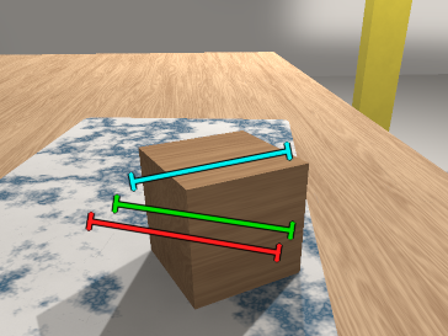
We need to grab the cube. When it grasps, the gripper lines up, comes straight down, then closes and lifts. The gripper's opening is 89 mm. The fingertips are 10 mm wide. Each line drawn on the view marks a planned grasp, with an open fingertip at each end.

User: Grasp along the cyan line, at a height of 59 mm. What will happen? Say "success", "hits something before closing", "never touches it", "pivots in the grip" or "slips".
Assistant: success
